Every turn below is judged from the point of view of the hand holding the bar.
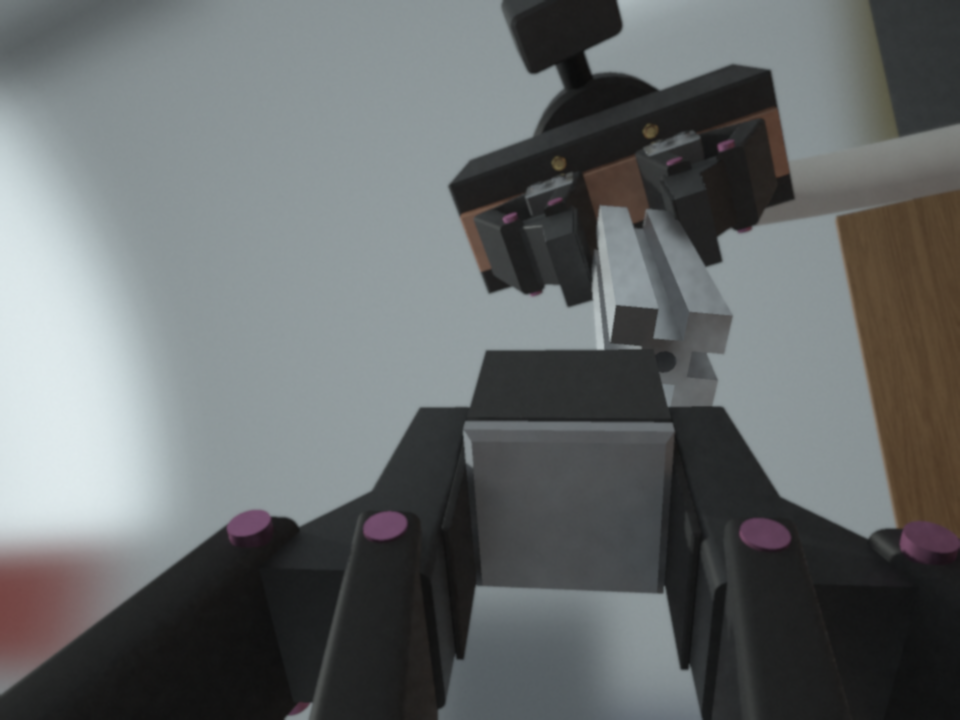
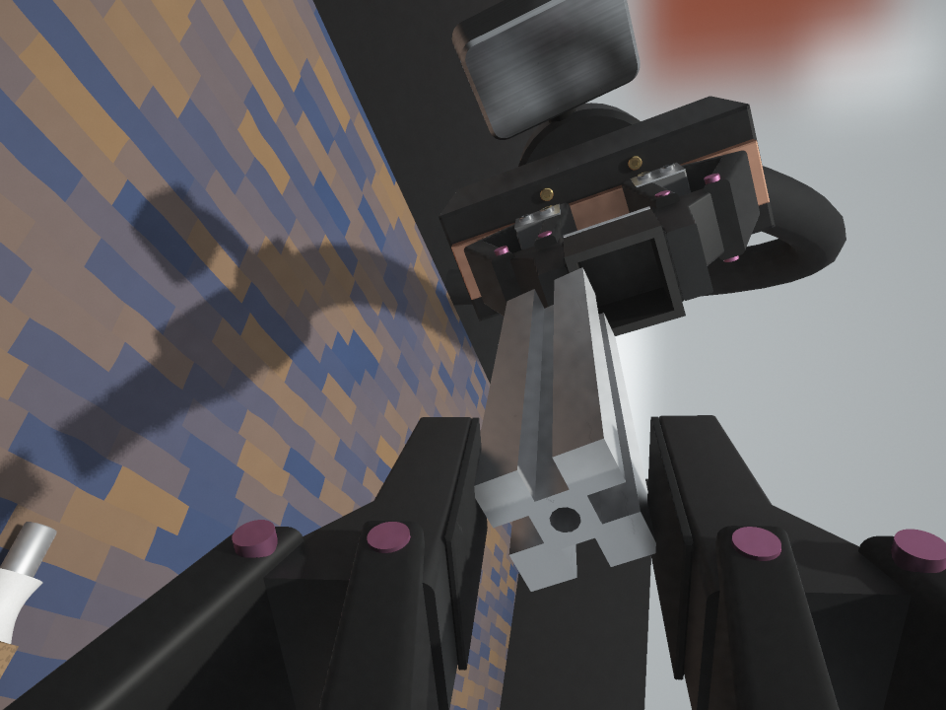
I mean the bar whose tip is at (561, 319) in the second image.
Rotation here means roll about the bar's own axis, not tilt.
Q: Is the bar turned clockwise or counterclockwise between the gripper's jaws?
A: Counterclockwise

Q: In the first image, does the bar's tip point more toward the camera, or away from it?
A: Toward

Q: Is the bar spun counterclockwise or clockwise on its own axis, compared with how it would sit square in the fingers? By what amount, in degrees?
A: Counterclockwise, 23.3 degrees
